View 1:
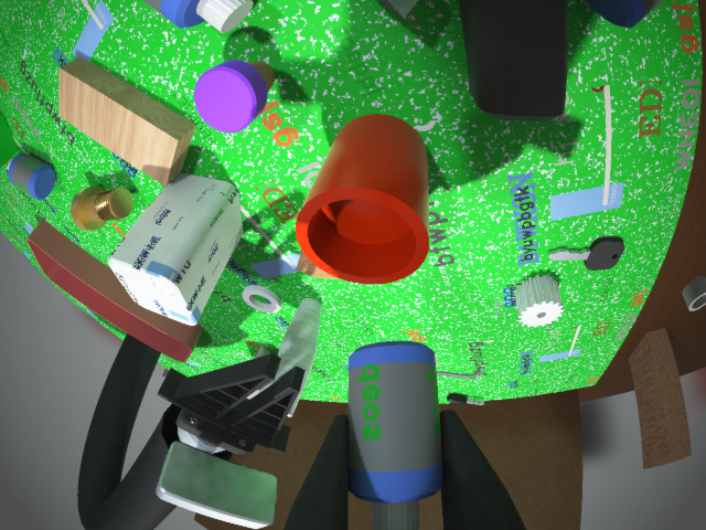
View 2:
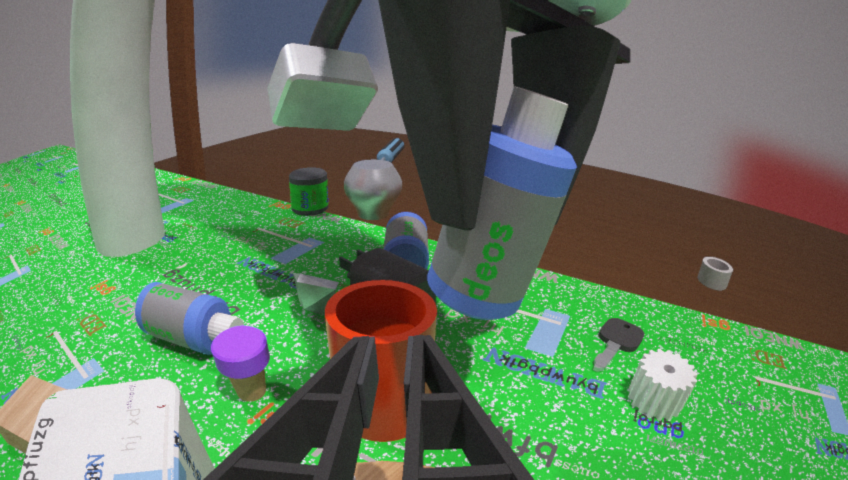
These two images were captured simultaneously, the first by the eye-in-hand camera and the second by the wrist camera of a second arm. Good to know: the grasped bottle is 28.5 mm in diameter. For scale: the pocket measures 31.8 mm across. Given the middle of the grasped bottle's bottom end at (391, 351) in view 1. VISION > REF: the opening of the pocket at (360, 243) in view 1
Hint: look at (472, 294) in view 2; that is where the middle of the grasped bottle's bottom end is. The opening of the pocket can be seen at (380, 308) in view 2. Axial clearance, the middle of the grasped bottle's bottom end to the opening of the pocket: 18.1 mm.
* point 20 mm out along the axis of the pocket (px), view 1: (347, 301)
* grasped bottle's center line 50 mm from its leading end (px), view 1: (395, 502)
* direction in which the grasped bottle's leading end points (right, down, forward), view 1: [0.00, -0.85, 0.53]
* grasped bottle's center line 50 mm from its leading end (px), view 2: (530, 129)
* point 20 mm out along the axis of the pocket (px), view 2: (380, 257)
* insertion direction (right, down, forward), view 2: [-0.03, 0.90, 0.43]
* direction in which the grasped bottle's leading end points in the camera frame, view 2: [-0.24, 0.87, 0.44]
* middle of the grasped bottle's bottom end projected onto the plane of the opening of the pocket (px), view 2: (467, 342)
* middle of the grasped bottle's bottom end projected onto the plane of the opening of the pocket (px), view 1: (396, 306)
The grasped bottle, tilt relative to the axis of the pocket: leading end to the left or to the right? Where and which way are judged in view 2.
left
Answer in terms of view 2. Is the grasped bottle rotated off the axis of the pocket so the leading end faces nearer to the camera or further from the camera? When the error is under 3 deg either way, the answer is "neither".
neither
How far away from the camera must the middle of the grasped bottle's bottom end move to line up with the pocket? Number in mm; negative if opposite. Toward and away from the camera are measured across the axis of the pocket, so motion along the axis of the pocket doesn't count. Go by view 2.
+17.0
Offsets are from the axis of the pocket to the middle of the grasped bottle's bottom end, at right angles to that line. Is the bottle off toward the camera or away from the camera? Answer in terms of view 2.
toward the camera
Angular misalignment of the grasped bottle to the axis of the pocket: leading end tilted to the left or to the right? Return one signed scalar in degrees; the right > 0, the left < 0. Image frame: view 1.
-10.0
